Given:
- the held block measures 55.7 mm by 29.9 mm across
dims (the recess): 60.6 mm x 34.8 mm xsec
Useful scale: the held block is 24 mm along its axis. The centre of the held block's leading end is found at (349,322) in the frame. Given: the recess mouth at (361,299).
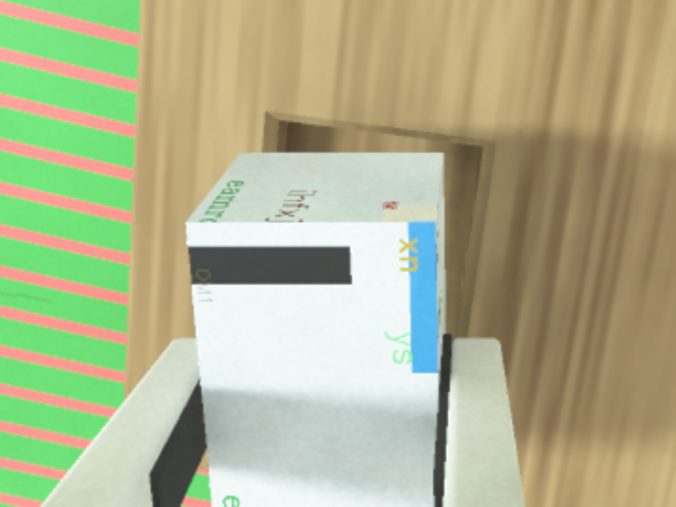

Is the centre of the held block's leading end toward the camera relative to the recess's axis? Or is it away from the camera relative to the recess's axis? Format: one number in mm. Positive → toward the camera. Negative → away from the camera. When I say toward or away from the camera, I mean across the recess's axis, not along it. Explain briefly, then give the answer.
Leading end at (349,322), recess at (361,299)
Gap along the axis ≈ 16.1 mm
Pushed straight in, it lands at (362,271)
Its miss has a component of 27.8 px toward the camera
Scale that way ≈ 5.18 px/mm
Offset = 27.8 / 5.18 = 5.4 mm
Final answer: 5.4
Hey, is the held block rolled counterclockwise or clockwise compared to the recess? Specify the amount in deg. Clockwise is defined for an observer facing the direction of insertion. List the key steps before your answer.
Across its leading end, its midline runs from (252,322) to (445,322)
Matched to the recess, that would run from (252,310) to (444,334)
So it's rolled about 8° counterclockwise
Final answer: counterclockwise, 8°
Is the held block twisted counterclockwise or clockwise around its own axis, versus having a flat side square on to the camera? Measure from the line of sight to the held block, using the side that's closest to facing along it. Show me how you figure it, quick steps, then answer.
Across its leading end, its midline runs from (252,322) to (445,322)
Square to the camera, that would run from (254,299) to (442,345)
So it's rolled about 16° counterclockwise
Final answer: counterclockwise
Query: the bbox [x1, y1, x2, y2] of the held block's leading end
[240, 152, 447, 475]
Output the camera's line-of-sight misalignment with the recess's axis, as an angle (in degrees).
31°
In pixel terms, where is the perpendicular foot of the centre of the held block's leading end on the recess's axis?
(347,353)
